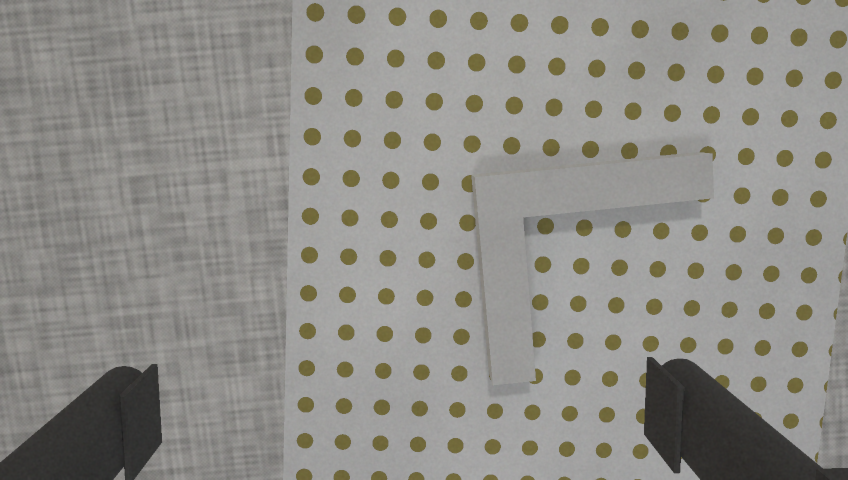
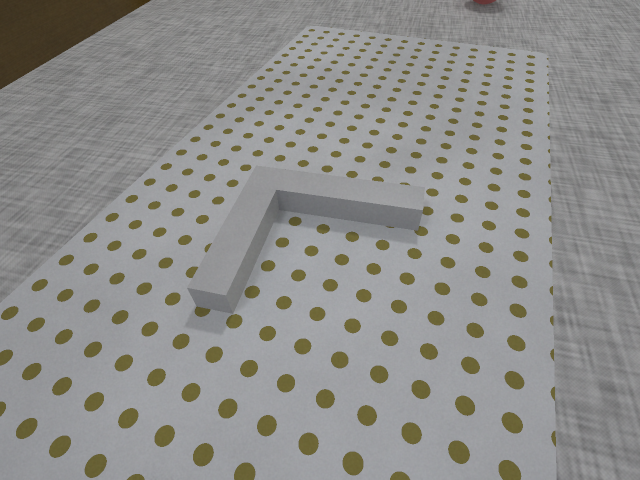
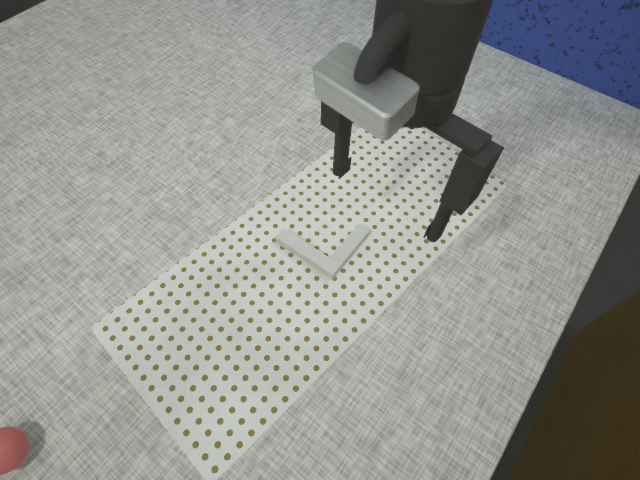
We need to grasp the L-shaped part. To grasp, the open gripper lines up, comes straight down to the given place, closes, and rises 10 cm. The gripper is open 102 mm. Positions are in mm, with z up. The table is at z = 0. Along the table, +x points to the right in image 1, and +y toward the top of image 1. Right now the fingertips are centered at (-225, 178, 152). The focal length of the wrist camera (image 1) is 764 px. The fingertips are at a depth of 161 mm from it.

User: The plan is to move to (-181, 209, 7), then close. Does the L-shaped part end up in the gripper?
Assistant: No

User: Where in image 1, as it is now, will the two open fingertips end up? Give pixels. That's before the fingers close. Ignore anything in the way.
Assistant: (383, 192) and (641, 190)

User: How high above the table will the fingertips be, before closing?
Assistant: 7 mm

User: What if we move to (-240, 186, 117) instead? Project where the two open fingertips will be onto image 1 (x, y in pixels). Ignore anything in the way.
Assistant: (141, 319) and (542, 314)

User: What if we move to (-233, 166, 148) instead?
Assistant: (131, 448) and (599, 441)

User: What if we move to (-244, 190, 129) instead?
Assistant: (104, 316) and (535, 311)

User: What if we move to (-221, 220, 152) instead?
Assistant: (169, 203) and (673, 198)

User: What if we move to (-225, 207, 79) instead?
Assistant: (232, 218) and (572, 215)

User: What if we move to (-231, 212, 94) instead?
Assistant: (197, 210) and (562, 207)
